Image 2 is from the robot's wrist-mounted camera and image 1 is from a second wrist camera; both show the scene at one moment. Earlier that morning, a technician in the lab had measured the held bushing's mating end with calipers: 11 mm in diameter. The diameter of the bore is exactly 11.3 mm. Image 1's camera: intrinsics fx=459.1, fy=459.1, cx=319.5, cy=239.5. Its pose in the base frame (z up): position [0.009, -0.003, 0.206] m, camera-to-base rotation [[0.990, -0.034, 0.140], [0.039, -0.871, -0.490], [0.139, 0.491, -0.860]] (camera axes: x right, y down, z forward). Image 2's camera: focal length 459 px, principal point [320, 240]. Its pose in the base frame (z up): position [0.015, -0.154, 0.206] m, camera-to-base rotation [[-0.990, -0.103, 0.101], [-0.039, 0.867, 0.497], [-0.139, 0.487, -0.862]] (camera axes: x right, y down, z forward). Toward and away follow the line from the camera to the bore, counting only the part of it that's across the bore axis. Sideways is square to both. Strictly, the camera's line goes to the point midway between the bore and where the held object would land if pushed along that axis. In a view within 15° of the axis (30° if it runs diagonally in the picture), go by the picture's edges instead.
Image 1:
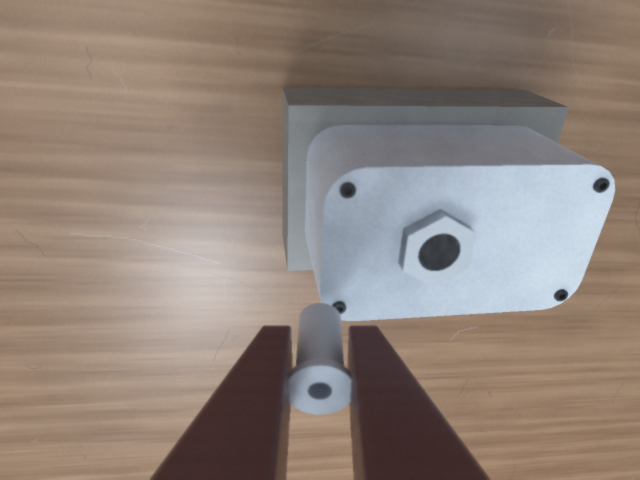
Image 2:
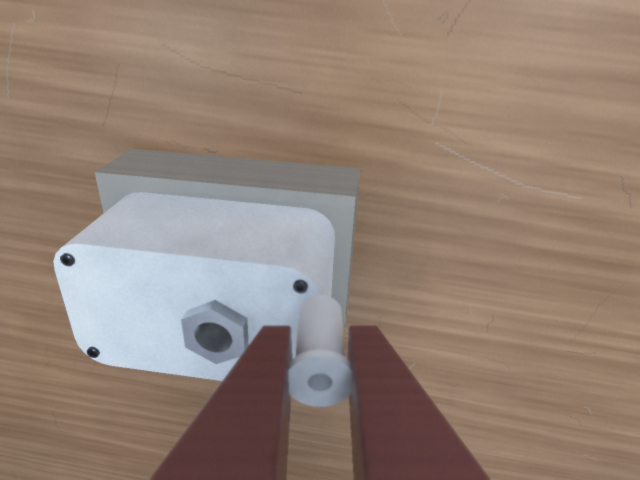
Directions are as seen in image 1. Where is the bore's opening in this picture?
[439, 252]
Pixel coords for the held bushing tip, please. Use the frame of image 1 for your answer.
[319, 319]
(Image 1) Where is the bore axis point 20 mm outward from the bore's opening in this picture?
[472, 299]
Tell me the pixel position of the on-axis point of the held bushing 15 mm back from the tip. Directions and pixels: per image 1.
[319, 361]
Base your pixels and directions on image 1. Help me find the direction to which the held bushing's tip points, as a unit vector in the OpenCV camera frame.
[0.00, -0.49, 0.87]
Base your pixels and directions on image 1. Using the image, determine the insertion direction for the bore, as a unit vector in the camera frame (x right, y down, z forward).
[-0.14, -0.49, 0.86]
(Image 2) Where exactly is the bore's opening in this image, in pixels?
[213, 337]
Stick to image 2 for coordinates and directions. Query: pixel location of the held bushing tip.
[320, 312]
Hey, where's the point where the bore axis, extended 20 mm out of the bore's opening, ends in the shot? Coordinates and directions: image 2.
[186, 391]
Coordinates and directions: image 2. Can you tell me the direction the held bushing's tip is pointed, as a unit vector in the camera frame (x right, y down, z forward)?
[0.00, -0.49, 0.87]
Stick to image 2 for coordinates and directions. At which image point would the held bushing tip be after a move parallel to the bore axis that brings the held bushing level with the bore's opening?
[321, 303]
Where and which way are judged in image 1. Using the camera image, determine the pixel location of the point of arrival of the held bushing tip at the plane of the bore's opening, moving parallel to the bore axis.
[318, 311]
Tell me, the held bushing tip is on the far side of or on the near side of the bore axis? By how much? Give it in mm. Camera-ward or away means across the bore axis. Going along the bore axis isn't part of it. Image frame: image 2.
Near side, 25.1 mm
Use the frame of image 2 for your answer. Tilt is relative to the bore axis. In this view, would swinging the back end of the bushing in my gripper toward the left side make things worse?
No
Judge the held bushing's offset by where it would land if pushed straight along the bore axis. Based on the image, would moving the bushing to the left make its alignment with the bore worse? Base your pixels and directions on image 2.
No
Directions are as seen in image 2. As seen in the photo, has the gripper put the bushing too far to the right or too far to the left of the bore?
It has put it too far to the right.
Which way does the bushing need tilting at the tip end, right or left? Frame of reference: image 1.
Left
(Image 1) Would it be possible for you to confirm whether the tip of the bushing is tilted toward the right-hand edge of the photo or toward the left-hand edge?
It is tilted toward the right-hand edge.
